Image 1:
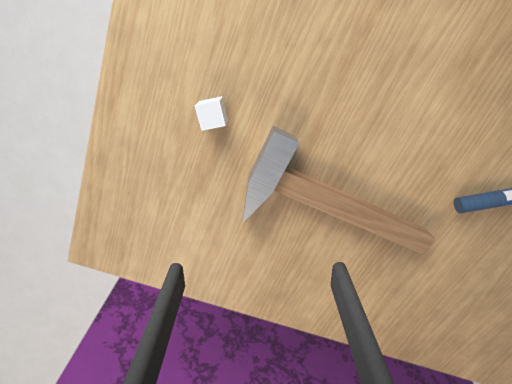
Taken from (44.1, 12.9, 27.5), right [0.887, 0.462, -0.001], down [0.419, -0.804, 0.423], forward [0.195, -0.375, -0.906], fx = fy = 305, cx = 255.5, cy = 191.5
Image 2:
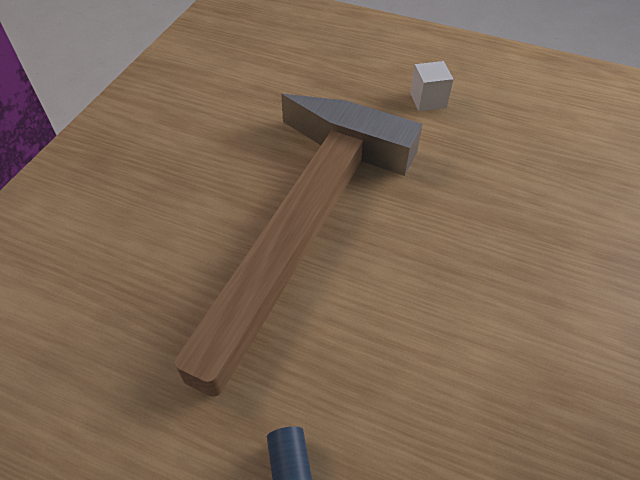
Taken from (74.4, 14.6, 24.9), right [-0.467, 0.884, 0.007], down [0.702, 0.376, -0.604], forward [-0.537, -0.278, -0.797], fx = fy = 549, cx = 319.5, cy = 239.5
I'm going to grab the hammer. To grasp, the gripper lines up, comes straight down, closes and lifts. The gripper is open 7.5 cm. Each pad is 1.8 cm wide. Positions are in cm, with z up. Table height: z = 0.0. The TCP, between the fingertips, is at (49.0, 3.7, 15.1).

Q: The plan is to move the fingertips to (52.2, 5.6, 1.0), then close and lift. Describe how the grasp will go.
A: A finger hits the hammer on the way in.

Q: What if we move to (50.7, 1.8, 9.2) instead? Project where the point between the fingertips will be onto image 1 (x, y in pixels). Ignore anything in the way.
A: (266, 246)

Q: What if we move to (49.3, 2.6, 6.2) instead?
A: (254, 210)
